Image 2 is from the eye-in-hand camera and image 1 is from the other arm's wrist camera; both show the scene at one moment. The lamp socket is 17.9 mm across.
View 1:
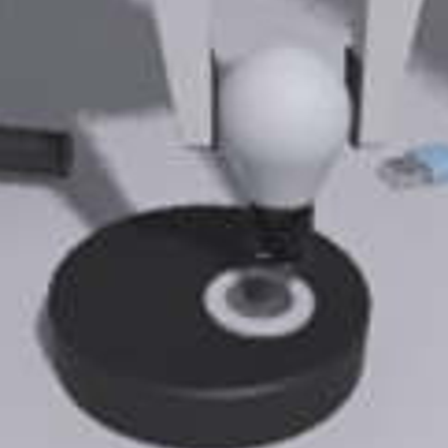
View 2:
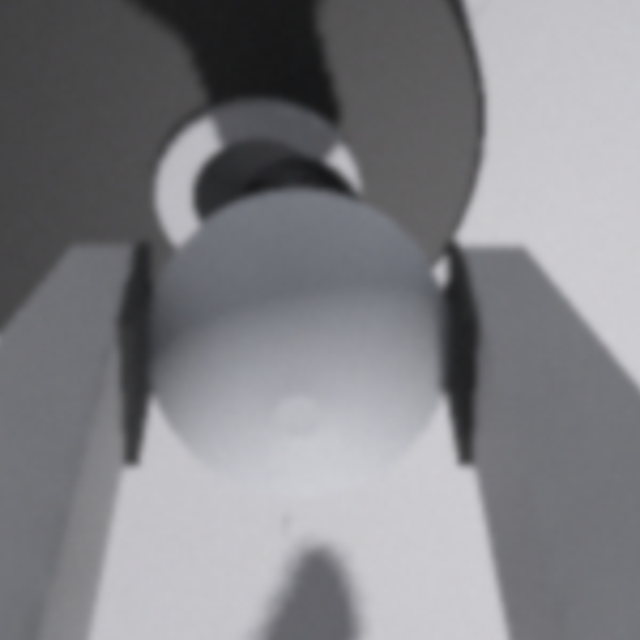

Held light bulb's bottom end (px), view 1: [280, 258]
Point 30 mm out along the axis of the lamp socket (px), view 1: [264, 195]
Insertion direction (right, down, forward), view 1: [-0.09, 0.78, 0.62]
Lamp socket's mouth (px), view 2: [258, 197]
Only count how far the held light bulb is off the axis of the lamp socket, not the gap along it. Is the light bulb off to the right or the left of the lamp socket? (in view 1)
It's off to the right.
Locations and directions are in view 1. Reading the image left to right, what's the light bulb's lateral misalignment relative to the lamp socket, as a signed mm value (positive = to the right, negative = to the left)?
+5 mm
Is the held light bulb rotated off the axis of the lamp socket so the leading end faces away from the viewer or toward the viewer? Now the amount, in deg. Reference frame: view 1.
9.7 degrees toward
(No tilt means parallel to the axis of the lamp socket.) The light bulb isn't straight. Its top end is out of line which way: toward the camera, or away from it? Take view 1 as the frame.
away
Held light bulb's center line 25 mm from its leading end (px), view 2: [298, 296]
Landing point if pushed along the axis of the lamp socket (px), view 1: [278, 289]
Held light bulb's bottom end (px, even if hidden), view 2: [298, 215]
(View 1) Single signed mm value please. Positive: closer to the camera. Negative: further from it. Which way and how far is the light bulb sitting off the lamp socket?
-4
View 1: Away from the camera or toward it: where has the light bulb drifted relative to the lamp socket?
Away from it
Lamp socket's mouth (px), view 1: [259, 297]
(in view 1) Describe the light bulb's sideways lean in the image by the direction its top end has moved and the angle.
Left, 2.2°
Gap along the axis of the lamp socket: 10 mm
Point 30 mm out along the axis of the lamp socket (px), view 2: [256, 327]
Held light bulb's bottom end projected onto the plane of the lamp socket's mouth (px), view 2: [297, 176]
